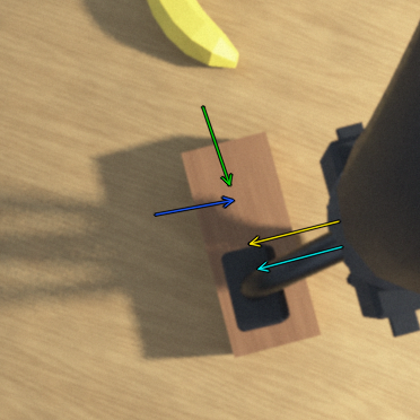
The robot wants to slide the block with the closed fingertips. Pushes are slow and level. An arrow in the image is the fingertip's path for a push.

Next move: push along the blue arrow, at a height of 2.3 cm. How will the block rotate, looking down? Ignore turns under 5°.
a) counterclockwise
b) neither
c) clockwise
c
